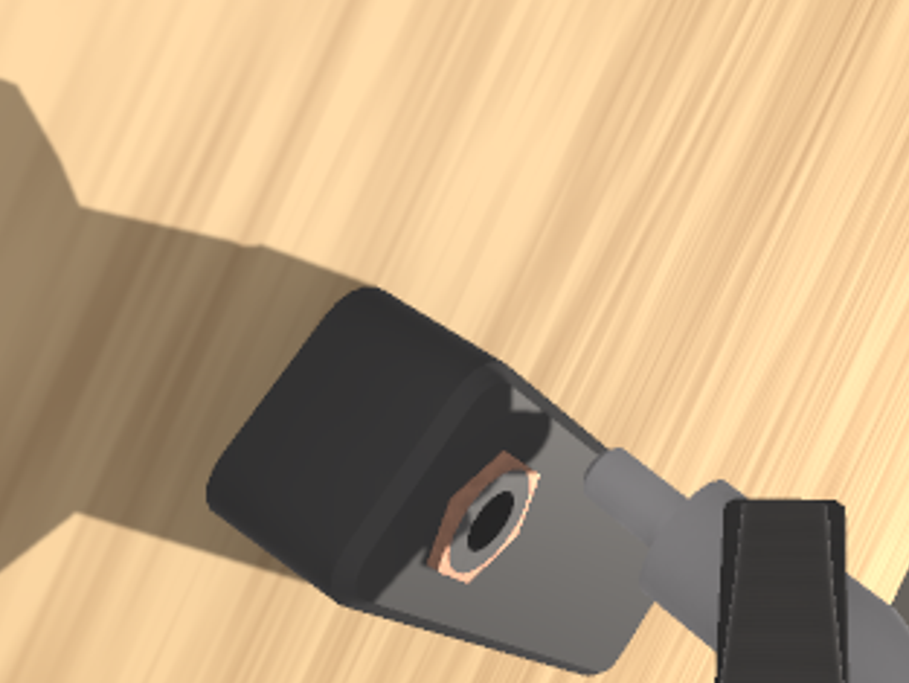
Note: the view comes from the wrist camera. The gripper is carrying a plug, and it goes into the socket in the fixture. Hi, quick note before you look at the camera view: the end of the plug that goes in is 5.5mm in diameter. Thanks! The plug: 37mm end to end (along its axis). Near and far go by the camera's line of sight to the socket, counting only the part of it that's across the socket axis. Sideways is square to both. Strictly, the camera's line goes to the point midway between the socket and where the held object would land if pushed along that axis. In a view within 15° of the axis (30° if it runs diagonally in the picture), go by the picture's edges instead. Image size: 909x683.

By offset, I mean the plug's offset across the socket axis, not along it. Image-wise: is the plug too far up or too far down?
Too far up

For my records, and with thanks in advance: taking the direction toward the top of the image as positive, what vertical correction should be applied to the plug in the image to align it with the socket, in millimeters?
-9.0 mm

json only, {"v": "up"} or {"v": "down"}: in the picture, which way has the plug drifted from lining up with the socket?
{"v": "up"}

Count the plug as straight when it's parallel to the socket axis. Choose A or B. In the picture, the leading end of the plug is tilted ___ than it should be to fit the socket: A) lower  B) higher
B

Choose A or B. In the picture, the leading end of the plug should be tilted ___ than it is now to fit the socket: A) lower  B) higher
A

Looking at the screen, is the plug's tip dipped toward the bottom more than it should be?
No

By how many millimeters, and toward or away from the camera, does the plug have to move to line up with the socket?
5.8 mm toward the camera.

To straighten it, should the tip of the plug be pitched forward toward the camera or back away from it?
The tip should be pitched forward toward the camera.
